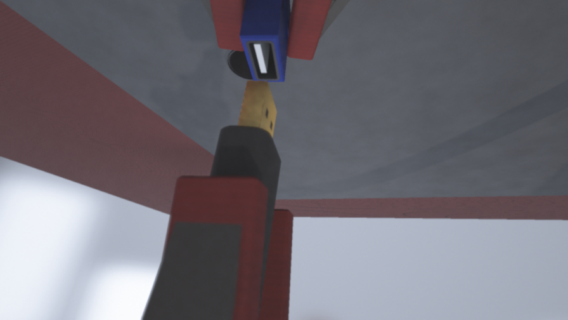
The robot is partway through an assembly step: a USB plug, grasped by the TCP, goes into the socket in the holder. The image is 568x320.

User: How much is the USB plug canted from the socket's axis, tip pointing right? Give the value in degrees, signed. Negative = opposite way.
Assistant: 3
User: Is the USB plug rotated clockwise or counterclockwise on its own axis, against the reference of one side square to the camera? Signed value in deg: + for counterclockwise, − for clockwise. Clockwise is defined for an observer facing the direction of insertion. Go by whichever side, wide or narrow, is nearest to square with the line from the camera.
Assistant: 17
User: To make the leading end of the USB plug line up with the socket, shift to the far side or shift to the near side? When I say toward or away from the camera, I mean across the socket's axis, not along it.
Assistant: Near side
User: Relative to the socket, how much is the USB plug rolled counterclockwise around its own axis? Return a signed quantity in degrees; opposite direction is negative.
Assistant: 2
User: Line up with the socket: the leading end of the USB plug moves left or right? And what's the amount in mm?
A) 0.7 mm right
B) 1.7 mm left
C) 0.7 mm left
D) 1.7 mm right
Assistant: C
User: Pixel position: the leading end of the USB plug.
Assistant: (263, 96)
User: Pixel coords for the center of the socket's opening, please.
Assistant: (264, 62)
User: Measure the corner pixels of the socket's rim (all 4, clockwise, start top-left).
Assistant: (248, 42), (271, 42), (277, 78), (258, 78)
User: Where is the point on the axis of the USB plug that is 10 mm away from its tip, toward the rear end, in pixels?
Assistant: (255, 137)
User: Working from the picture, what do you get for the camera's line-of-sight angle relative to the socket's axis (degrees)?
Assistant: 52
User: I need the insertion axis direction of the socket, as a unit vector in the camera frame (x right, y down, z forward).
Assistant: [0.08, -0.94, 0.34]
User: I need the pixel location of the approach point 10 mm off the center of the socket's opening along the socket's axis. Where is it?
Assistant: (259, 100)
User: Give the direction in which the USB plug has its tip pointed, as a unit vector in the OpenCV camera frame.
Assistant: [0.13, -0.93, 0.35]
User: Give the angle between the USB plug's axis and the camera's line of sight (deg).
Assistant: 58
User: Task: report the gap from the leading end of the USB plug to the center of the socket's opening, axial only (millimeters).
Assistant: 8.3
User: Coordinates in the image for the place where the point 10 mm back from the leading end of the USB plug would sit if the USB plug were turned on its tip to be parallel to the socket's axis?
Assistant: (258, 137)
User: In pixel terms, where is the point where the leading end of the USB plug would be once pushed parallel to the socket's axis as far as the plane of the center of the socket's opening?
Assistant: (267, 65)
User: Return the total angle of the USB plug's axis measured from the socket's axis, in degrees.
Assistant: 3
